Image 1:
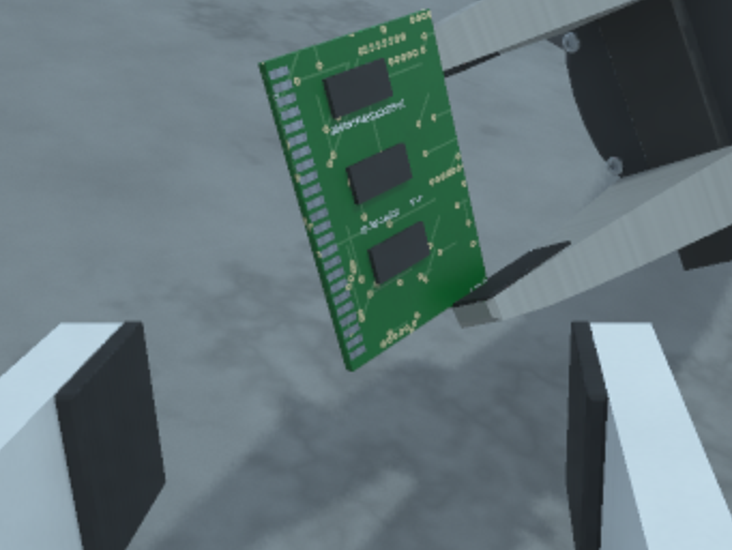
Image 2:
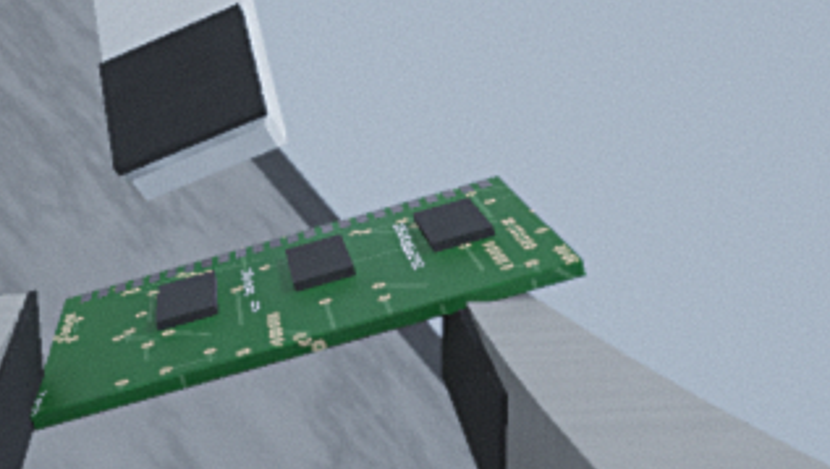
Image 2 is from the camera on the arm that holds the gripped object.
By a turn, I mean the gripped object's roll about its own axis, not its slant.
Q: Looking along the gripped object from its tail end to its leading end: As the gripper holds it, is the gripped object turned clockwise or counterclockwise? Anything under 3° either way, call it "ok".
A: counterclockwise

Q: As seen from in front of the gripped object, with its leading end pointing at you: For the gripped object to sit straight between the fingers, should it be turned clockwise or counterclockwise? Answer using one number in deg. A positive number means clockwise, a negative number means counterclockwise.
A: -14

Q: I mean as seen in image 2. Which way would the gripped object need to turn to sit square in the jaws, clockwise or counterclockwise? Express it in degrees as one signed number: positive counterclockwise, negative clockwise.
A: -14

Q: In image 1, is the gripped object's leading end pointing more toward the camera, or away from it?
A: toward

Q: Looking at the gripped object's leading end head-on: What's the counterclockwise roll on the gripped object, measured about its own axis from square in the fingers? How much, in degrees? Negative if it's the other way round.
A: -14
